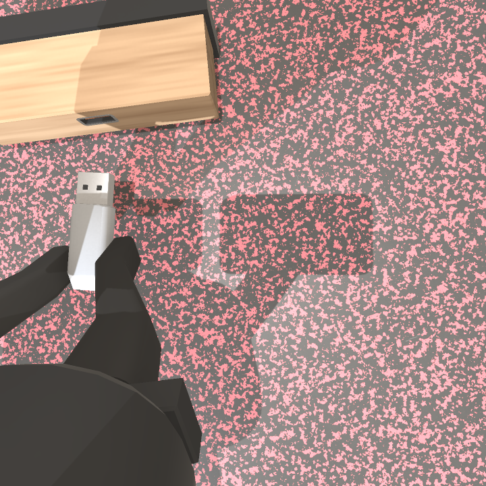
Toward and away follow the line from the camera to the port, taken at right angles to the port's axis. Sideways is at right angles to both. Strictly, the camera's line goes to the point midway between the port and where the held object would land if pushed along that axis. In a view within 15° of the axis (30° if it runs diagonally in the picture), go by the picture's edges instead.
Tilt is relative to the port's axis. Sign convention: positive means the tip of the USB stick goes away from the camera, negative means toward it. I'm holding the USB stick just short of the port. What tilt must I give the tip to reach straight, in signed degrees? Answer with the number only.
4.7
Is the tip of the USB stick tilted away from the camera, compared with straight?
No
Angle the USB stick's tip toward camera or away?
away
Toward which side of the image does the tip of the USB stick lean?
Right
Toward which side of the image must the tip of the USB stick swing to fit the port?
Left
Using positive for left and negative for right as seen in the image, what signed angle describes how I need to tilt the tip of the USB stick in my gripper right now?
7.5°
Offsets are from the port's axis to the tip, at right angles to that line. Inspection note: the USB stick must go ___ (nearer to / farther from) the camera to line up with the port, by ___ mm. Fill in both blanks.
Farther from, 3.2 mm
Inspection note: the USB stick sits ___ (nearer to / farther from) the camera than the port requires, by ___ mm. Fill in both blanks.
Nearer to, 3.2 mm
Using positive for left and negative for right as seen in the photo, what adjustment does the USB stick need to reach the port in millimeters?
-1.7 mm
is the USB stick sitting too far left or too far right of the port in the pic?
too far left
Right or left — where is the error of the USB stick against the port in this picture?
Left
